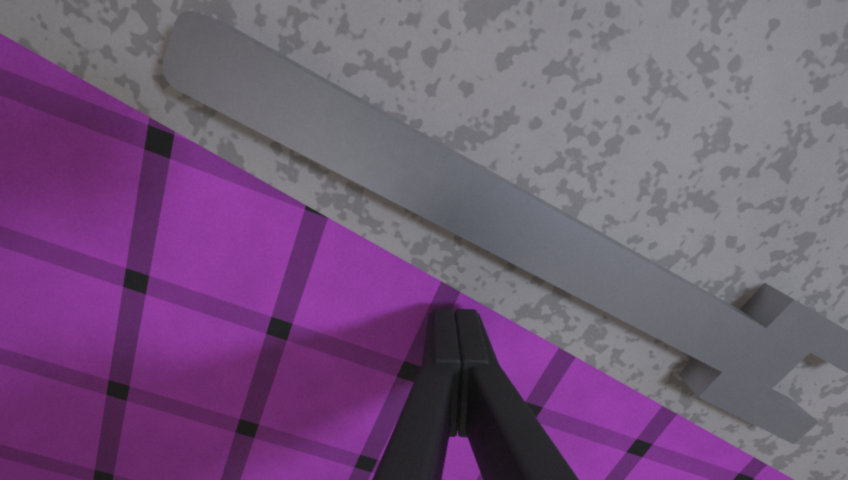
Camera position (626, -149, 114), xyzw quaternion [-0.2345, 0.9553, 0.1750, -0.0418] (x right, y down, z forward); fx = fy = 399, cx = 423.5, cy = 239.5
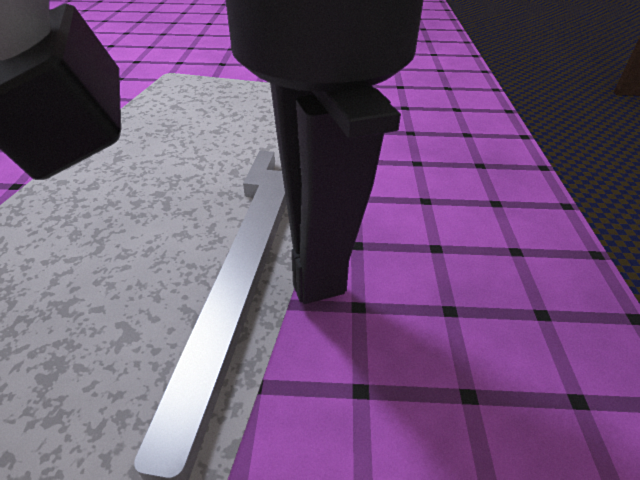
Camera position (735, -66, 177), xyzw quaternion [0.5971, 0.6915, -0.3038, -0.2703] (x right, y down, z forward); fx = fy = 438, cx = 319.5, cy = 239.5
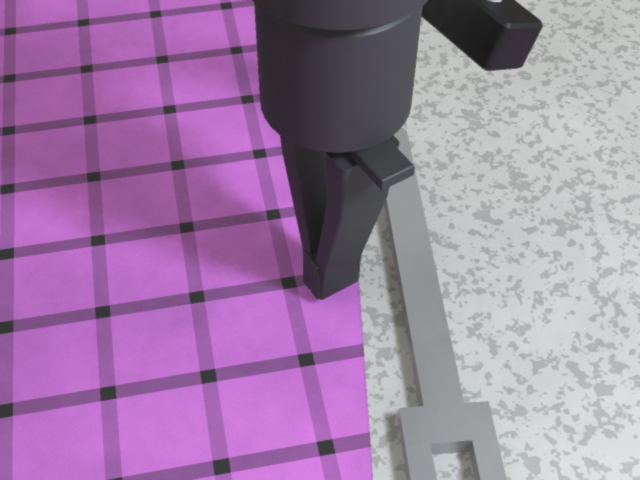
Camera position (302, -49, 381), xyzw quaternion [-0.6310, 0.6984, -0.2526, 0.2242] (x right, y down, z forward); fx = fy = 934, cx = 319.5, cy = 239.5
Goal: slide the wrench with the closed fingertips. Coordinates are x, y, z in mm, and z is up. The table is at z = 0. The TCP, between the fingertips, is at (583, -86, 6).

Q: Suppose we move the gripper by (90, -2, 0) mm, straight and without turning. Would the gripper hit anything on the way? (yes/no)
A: no
